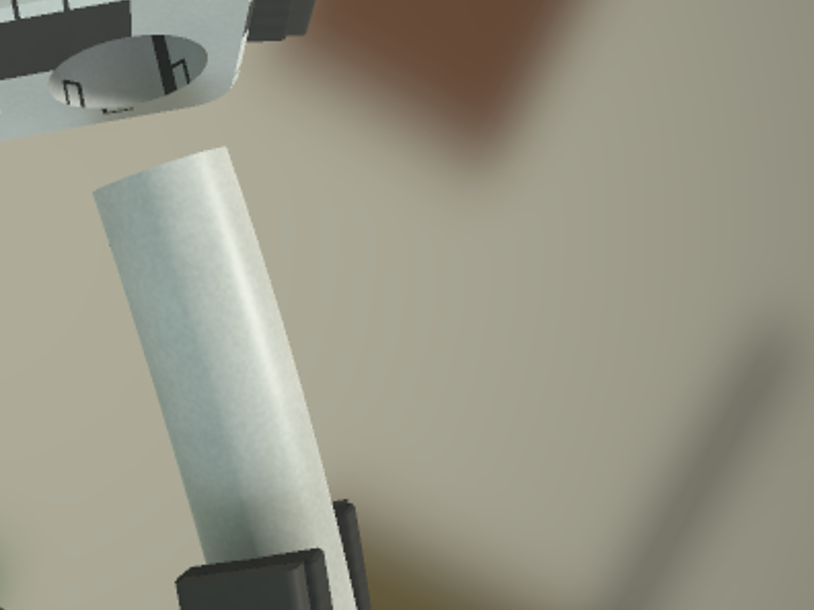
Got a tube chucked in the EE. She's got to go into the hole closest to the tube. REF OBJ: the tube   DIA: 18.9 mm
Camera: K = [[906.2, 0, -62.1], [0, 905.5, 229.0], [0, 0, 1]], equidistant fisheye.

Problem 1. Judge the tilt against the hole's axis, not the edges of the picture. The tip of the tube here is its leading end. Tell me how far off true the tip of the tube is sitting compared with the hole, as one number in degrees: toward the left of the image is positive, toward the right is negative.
7°

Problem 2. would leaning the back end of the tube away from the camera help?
no

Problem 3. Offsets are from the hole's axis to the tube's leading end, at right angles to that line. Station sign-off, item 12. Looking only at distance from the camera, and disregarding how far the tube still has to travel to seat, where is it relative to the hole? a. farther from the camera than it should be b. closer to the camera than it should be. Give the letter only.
a

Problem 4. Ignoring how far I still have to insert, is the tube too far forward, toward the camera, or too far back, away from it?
It's too far back.

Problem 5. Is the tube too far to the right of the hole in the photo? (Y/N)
Y

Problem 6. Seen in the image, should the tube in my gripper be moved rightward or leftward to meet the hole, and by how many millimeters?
Leftward, 1 mm
